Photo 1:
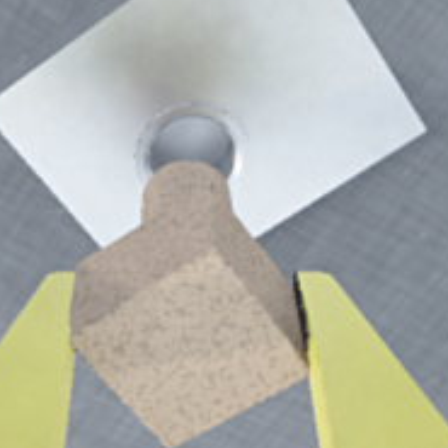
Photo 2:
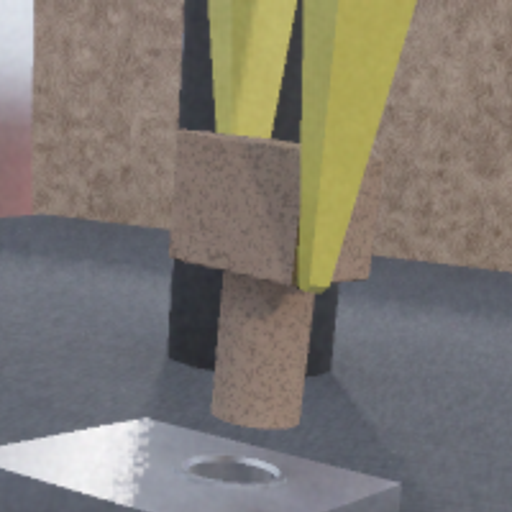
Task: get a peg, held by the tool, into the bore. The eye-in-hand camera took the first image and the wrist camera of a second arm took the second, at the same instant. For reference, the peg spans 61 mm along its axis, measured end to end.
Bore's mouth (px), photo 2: (231, 468)
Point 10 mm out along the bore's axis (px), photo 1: (195, 178)
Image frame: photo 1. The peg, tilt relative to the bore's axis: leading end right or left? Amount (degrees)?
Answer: Right, 2°
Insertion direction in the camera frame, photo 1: [-0.04, -0.53, 0.85]
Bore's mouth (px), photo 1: (193, 160)
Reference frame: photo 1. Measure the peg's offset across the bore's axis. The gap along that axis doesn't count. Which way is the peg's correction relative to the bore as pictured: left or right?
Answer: Right
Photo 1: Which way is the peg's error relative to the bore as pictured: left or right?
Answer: Left
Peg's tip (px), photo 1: (186, 201)
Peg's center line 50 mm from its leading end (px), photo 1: (190, 323)
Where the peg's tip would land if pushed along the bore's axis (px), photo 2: (251, 470)
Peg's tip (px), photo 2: (255, 416)
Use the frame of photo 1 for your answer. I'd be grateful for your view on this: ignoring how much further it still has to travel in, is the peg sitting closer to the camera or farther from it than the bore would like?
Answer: farther
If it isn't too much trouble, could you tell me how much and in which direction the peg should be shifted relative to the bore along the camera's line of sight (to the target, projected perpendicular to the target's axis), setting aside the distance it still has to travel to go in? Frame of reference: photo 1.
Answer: 4.1 mm toward the camera
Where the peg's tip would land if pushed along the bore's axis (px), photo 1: (183, 176)
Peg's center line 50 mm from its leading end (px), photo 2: (278, 197)
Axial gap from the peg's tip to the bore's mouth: 1.34 cm
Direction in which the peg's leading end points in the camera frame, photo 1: [0.00, -0.54, 0.84]
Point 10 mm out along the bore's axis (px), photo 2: (234, 427)
